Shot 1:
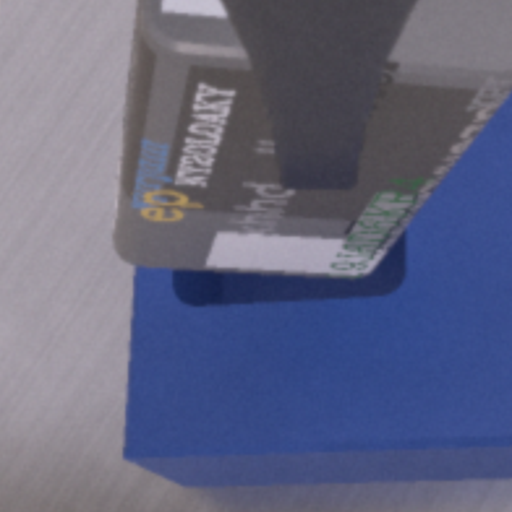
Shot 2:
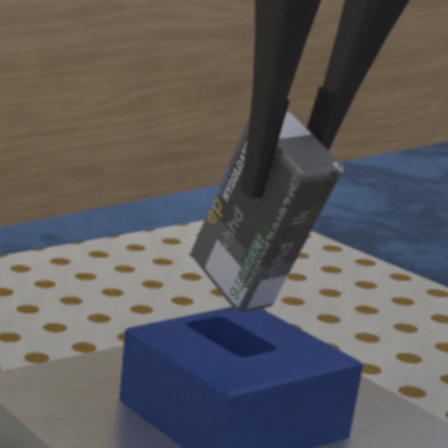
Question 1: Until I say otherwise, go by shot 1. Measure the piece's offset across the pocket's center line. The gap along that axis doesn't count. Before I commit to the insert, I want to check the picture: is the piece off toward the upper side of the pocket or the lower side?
It's off toward the lower side in the picture.

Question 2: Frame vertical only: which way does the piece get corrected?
Toward the top

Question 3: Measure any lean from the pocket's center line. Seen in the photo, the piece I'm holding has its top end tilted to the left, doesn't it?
No

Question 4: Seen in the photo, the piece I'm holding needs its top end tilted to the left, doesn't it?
Yes
